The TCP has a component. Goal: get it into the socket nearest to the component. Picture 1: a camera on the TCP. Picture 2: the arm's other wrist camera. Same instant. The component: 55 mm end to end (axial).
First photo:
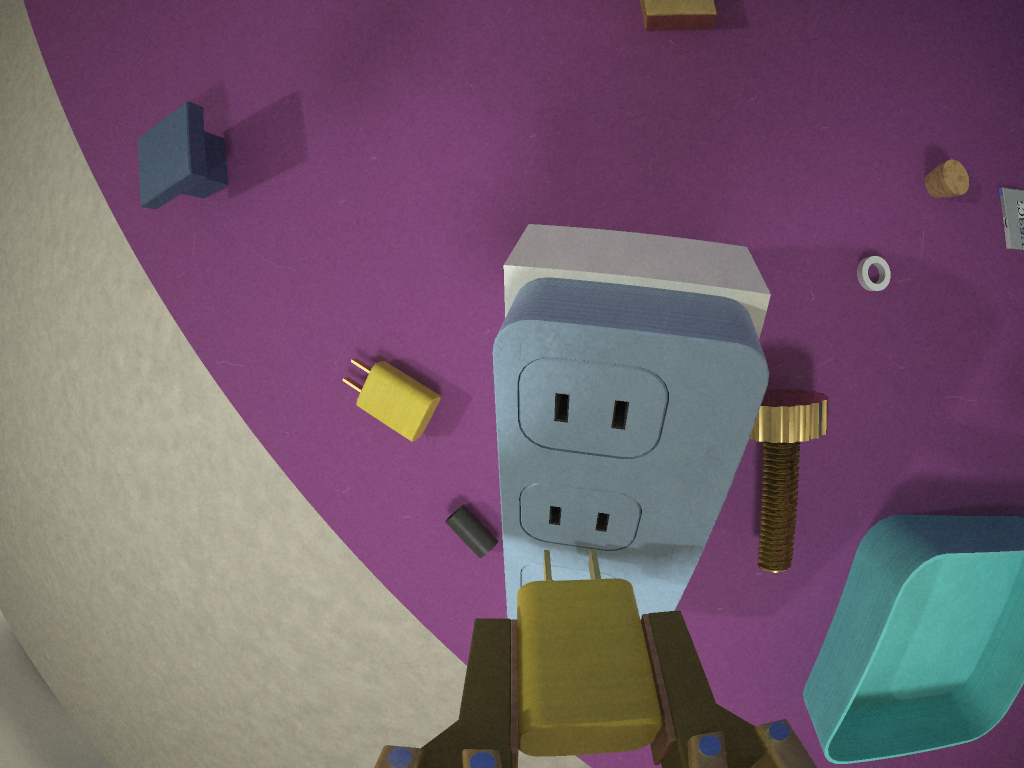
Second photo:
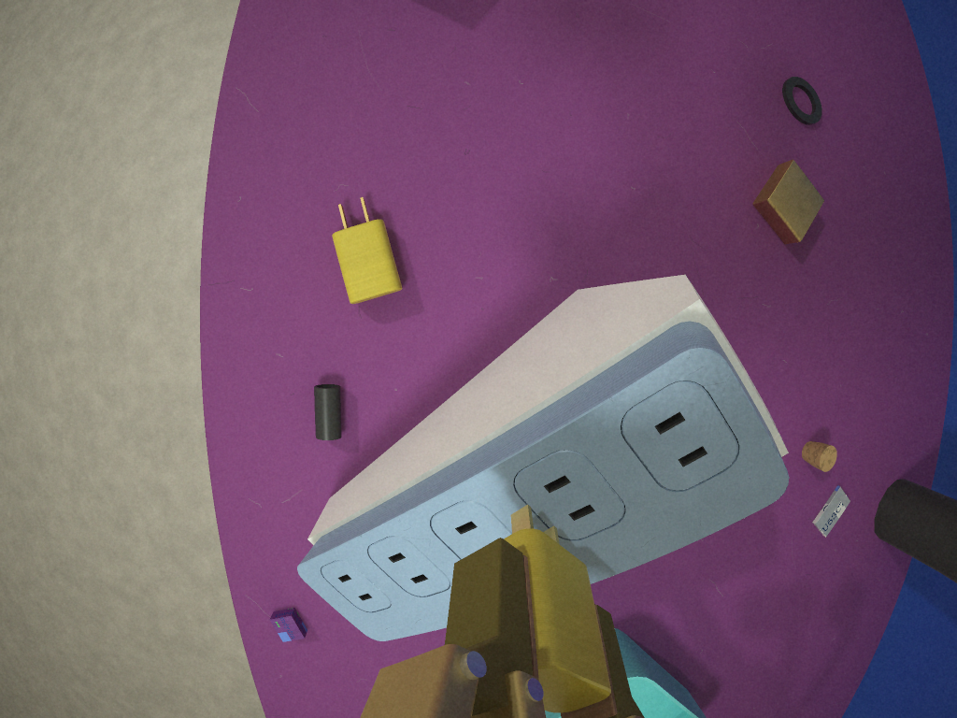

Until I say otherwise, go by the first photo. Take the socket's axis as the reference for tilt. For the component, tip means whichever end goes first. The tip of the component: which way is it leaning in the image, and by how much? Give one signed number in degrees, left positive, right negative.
12°
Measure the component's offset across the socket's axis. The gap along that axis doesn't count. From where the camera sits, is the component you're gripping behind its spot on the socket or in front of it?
Behind
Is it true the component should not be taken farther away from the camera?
Yes
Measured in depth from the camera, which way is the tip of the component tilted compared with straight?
Away from the camera
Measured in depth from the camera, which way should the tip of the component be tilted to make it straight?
Toward the camera
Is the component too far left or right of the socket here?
left
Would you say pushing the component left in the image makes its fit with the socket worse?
Yes
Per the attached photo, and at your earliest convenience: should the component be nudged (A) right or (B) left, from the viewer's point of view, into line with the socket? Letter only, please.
A
